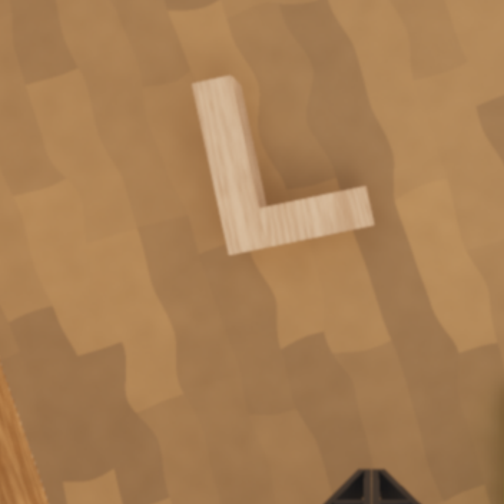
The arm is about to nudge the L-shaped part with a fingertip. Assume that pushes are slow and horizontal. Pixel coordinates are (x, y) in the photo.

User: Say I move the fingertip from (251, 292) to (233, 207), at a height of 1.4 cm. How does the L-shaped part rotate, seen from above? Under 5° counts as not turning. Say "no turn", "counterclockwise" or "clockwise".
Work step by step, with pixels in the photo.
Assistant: In the photo, it goes mostly up.
The center of mass is at (267, 186).
The push's line passes left of the center of mass.
Pushing up, left of the center of mass, turns it clockwise.
Answer: clockwise
